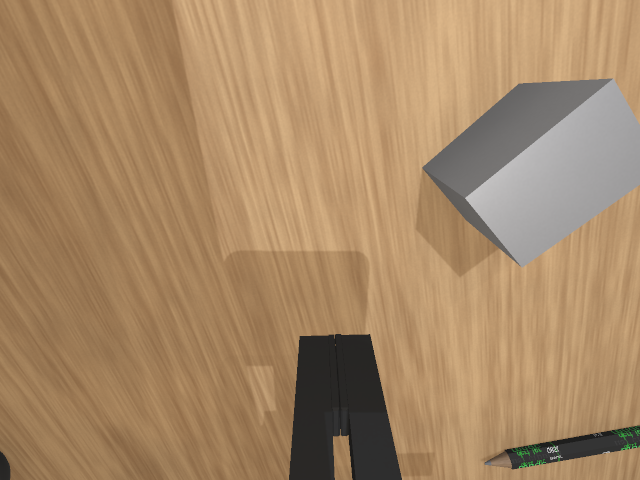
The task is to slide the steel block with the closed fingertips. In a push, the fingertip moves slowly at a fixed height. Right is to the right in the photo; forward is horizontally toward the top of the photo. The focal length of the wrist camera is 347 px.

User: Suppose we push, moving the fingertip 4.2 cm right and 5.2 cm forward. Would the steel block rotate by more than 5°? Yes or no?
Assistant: Yes
